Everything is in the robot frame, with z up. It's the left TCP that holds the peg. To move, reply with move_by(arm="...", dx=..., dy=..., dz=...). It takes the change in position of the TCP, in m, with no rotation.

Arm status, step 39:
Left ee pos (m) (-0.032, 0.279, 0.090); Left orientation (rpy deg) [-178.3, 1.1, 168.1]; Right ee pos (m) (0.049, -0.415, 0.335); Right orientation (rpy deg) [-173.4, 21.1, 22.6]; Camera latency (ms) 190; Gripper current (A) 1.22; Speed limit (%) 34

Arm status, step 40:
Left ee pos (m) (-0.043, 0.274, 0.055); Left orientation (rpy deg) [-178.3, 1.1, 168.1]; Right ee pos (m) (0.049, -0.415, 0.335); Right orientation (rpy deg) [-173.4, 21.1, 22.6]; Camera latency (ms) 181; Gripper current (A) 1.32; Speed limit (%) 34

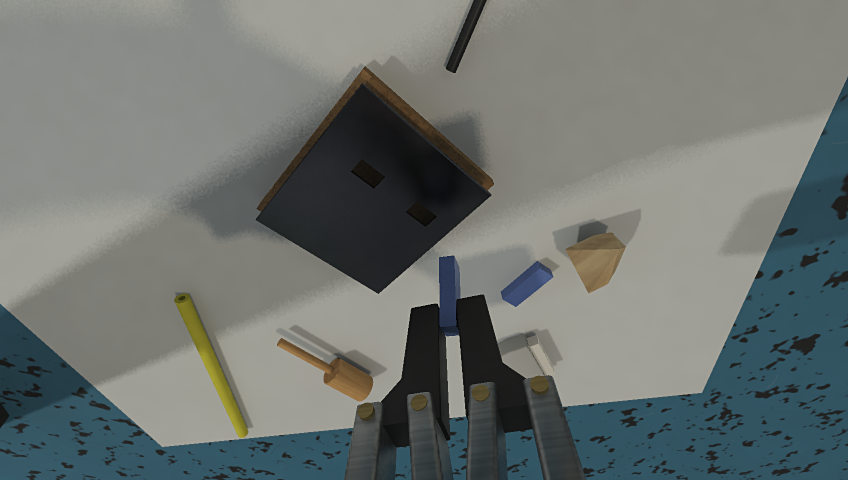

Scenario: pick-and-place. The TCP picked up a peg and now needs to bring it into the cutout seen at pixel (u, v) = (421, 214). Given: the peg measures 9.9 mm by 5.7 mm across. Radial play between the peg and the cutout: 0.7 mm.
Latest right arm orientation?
[-173.4, 21.1, 22.6]
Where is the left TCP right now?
(-0.043, 0.274, 0.055)
